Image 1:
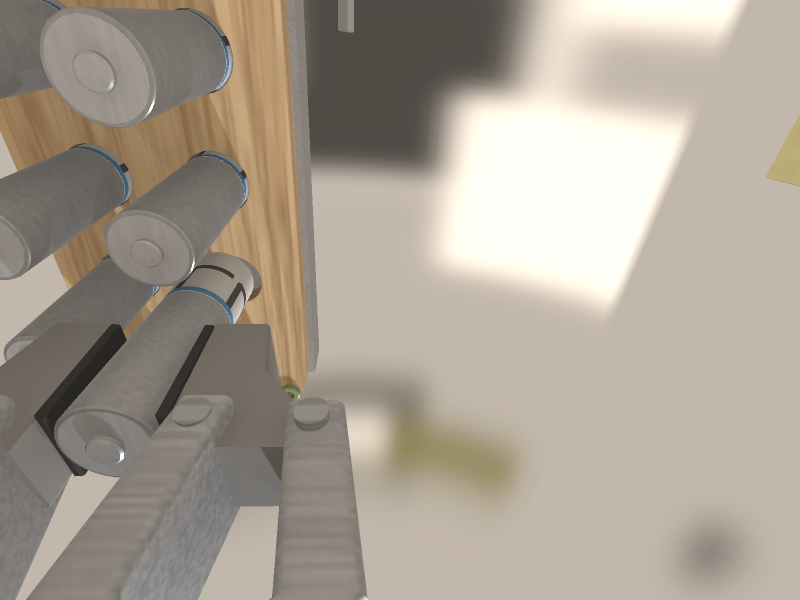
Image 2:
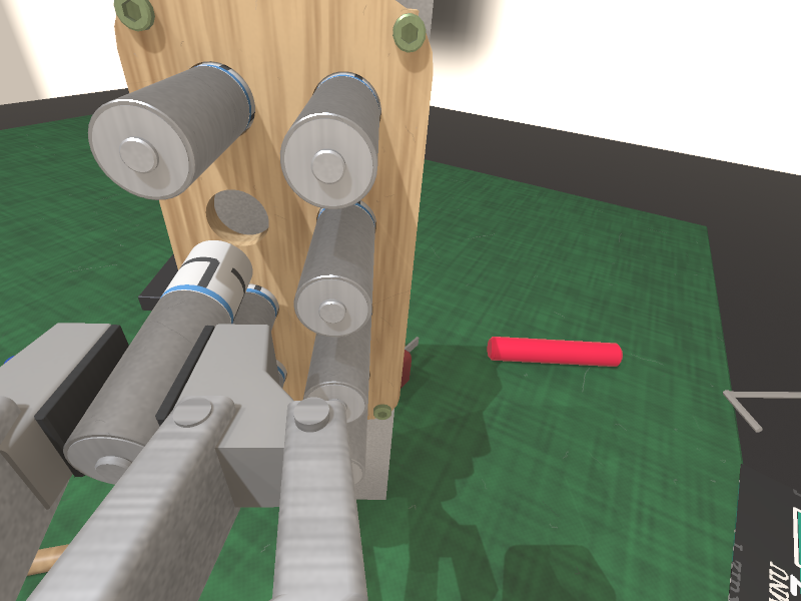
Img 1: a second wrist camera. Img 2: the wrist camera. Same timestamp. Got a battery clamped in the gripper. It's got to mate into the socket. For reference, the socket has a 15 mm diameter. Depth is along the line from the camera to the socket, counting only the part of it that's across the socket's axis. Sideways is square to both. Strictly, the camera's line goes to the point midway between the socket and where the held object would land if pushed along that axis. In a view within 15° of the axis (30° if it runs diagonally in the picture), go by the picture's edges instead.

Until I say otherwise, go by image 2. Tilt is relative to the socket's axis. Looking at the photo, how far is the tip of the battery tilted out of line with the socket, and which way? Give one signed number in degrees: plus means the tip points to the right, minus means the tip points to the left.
-1.7°

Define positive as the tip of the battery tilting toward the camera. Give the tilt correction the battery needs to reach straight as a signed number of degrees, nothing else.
-2.6

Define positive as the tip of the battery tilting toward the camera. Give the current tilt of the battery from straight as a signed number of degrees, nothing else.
2.6

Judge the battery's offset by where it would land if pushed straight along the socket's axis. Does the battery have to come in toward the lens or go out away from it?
in

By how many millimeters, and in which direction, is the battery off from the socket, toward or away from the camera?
6.7 mm away from the camera
